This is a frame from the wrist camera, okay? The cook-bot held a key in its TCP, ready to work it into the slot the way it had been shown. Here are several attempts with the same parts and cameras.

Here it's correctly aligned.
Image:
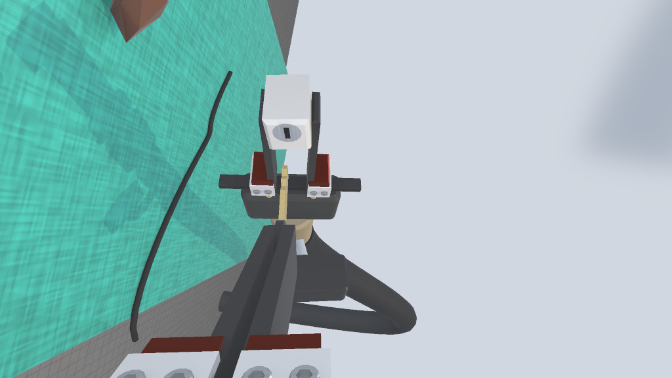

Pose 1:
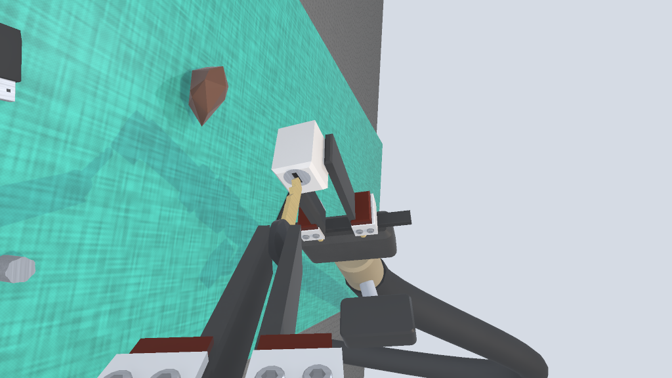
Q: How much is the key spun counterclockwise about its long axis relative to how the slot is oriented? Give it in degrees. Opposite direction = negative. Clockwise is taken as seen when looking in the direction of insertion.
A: 3
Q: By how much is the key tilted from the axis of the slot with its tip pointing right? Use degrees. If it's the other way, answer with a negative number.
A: 4
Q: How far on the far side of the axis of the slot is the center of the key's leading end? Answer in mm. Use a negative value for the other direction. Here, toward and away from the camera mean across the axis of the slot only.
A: -7.8
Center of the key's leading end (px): (297, 179)

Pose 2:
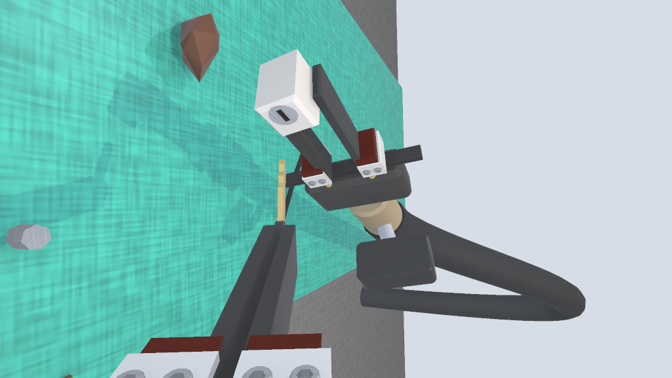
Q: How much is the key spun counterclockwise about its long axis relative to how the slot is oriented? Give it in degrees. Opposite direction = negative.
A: -27
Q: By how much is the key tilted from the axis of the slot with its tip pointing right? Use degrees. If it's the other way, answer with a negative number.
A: -3
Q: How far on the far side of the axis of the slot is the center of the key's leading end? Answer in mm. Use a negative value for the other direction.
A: 1.5
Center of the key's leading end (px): (282, 160)

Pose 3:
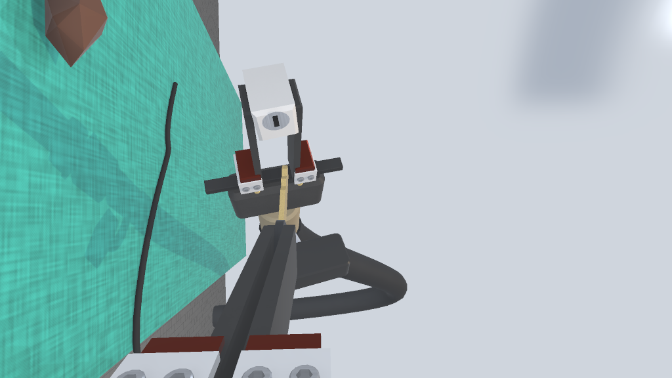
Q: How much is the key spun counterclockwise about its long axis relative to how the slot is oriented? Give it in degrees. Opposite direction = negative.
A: 0
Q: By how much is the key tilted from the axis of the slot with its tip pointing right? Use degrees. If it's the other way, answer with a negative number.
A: 14
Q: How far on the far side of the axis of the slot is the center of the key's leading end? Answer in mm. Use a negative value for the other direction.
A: -3.7
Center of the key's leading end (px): (285, 166)

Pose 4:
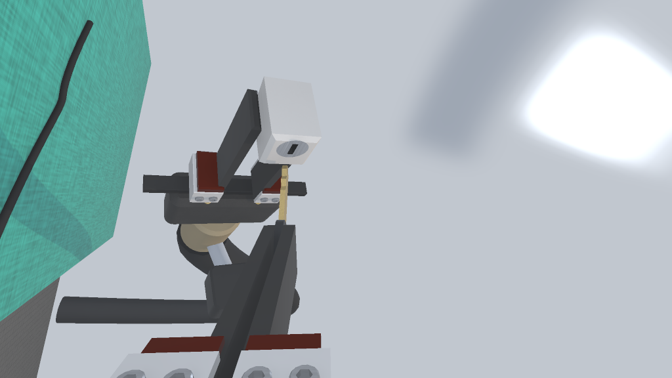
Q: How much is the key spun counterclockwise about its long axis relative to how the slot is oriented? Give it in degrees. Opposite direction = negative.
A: 23
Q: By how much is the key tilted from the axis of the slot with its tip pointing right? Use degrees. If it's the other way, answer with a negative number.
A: 10
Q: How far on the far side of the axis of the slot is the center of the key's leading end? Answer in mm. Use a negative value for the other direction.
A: 11.3
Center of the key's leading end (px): (285, 166)

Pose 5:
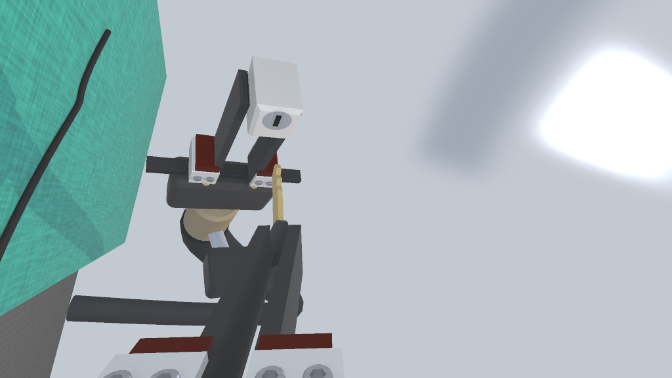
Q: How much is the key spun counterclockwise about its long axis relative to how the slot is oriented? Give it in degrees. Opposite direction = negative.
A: -3
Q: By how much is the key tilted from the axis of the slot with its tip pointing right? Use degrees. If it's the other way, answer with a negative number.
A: 4
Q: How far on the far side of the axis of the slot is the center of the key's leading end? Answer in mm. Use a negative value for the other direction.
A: 3.8
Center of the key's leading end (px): (276, 165)

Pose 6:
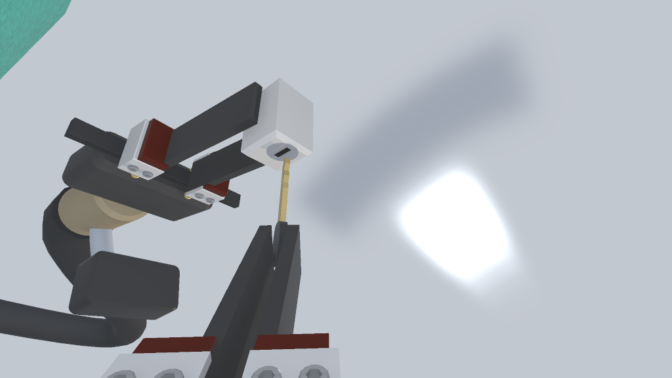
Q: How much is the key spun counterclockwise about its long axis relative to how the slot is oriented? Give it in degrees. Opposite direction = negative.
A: 32
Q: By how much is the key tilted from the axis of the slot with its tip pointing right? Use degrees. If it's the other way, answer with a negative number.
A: 2
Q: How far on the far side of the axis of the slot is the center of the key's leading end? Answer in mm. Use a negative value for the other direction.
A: 0.4
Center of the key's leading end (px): (287, 159)

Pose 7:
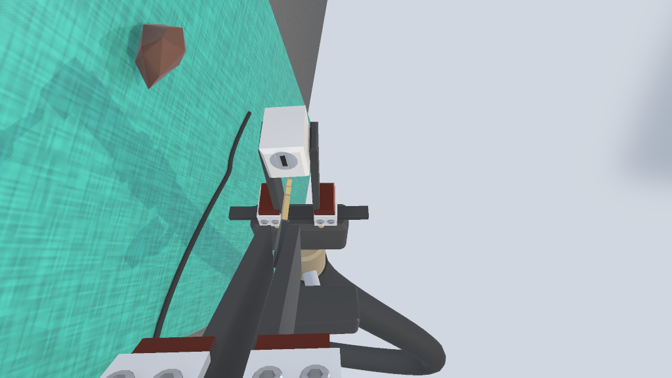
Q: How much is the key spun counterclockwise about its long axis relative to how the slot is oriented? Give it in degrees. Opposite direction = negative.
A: -20
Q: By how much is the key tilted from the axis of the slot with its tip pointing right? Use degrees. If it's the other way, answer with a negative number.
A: 2
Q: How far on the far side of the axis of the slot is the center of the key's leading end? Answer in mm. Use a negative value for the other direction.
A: -1.0
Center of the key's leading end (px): (289, 179)
